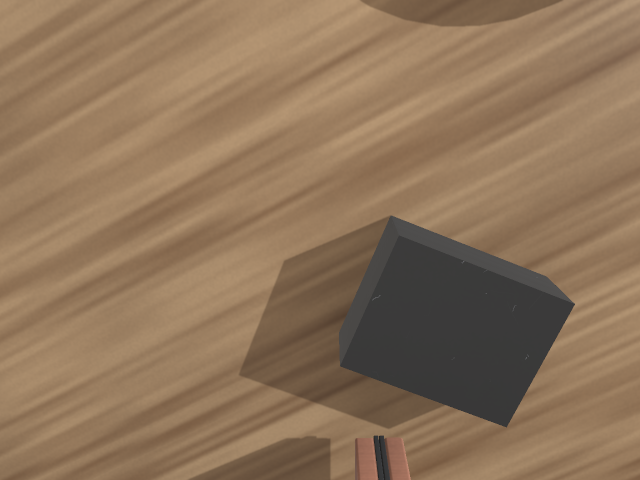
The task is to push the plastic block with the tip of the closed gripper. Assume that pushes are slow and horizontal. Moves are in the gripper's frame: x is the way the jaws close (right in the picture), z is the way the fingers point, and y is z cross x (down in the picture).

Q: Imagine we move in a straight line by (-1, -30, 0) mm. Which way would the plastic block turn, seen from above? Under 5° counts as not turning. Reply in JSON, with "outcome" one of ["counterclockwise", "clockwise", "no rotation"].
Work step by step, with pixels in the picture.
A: The push goes from (378, 470) to (376, 350).
In the picture, it goes mostly up.
The center of mass is at (447, 319). Projected to the push's height, it's at (449, 324).
The push's line passes left of the center of mass.
Pushing up, left of the center of mass, turns it clockwise.
Answer: {"outcome": "clockwise"}
